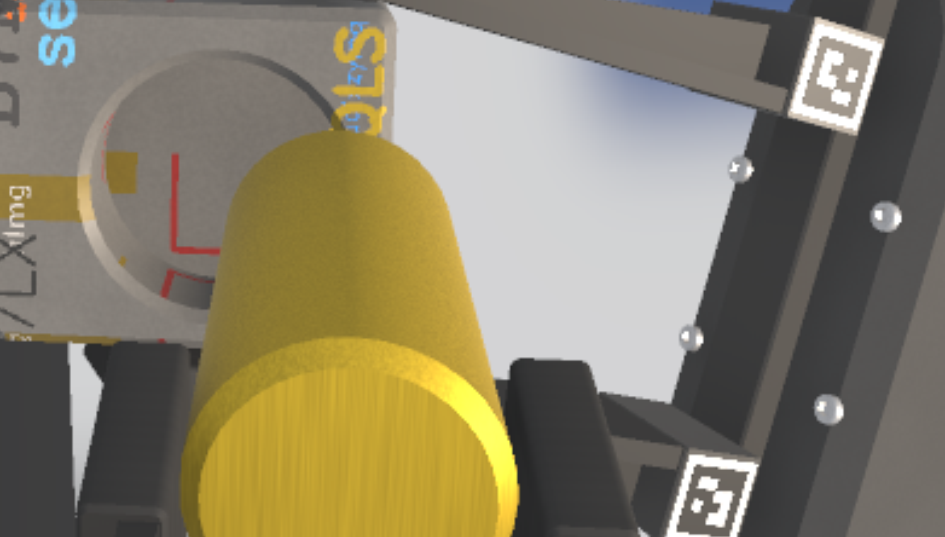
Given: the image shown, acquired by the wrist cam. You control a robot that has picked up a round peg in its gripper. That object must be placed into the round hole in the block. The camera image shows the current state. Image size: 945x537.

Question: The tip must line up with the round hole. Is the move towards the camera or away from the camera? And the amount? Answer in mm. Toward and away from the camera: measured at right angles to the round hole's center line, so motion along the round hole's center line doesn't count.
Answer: towards, 4.7 mm
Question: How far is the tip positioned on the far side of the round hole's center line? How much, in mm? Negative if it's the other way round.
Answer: 4.7
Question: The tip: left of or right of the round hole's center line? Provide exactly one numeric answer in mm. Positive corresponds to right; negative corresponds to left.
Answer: 17.0
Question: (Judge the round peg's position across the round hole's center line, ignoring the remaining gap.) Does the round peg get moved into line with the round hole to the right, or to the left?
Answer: left
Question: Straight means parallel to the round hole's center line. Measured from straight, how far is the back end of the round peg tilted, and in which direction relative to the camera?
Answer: 6°, away from the camera
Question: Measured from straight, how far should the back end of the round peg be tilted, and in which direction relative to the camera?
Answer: 6°, toward the camera
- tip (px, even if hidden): [338, 233]
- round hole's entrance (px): [217, 189]
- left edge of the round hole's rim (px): [88, 182]
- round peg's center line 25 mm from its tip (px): [340, 311]
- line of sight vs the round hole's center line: 15 degrees
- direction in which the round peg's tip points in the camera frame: [0.06, -0.23, 0.97]
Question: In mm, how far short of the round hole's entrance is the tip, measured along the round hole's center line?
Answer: Can't tell exactly when looking along the axis: probably 0 to 17 mm. A side view would settle it.
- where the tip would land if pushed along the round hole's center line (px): [337, 228]
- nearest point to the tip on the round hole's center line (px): [216, 193]
